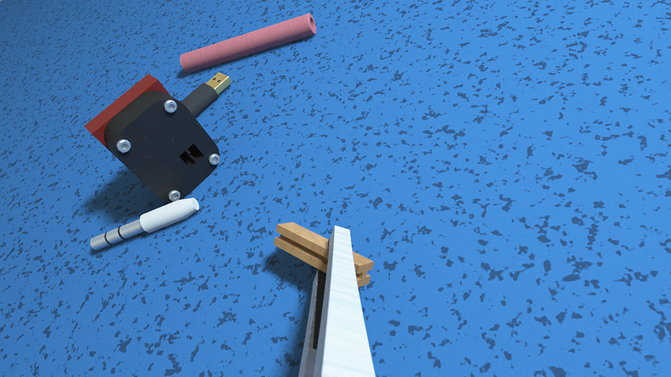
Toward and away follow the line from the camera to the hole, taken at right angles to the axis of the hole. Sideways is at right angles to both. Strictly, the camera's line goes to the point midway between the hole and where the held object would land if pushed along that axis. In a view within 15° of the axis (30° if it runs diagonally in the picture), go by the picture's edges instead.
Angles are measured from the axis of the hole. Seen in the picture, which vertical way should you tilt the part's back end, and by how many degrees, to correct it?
Down, 8.1°

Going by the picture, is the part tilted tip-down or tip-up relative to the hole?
tip-down

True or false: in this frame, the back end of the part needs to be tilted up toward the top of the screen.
False

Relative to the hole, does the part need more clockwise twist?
Yes.

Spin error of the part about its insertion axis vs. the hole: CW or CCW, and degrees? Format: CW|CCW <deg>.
CCW 42.2

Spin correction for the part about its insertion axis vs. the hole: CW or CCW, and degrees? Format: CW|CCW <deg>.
CW 42.2

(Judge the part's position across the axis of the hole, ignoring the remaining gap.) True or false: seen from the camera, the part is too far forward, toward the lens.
False

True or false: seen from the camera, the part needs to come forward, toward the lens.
True

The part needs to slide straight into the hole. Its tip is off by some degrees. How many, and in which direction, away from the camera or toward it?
1.9 degrees, toward the camera.

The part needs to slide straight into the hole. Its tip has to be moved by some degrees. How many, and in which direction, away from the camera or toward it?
1.9 degrees, away from the camera.

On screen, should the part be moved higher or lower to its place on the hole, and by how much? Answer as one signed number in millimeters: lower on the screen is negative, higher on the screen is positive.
+2.1 mm
